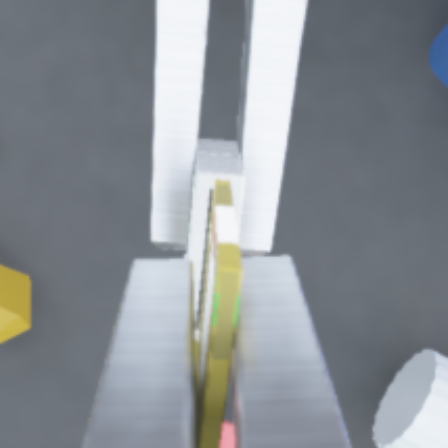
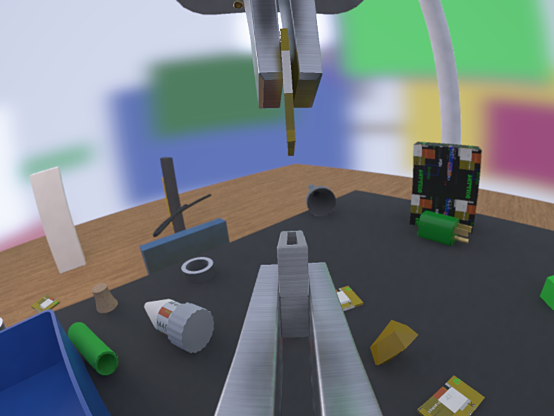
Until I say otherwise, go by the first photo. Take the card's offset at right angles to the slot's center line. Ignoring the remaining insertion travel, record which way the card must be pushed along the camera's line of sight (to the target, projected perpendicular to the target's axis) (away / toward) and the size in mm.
Away, 8.9 mm
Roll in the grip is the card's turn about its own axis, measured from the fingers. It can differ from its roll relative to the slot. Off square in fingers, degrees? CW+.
+7°
